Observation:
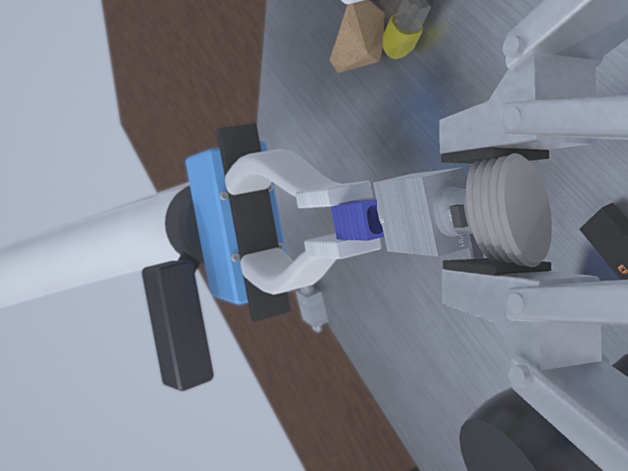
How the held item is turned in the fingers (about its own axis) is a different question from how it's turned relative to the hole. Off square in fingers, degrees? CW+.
-12°
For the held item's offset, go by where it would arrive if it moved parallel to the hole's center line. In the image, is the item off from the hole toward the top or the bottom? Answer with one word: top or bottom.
top
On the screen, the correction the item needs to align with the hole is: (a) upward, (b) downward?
(b) downward
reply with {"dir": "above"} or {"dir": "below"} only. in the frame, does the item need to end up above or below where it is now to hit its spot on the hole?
{"dir": "below"}
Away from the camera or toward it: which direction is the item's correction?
Away from the camera.
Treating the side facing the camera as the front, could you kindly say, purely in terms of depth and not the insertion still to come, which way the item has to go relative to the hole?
Toward the back
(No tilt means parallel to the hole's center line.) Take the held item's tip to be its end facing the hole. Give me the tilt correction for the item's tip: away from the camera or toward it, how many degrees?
Toward the camera, 4°
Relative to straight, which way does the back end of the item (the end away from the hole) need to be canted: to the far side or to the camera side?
Far side
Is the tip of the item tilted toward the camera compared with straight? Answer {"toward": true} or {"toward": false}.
{"toward": false}
